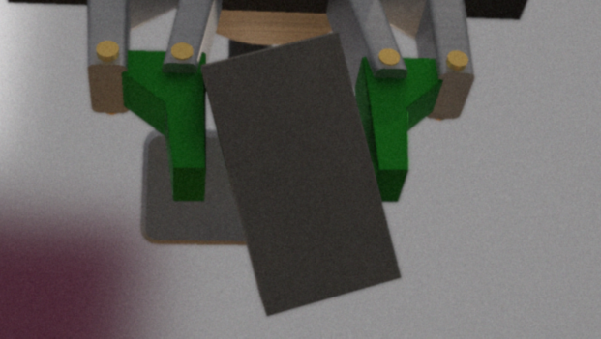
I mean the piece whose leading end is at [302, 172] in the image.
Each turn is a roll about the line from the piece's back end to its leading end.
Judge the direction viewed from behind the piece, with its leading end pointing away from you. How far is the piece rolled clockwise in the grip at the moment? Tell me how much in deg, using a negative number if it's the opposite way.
16
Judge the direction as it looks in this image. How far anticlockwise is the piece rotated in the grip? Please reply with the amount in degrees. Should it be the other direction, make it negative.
16
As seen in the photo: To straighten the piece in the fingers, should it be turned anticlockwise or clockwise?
Clockwise
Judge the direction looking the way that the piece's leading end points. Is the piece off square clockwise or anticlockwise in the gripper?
Clockwise
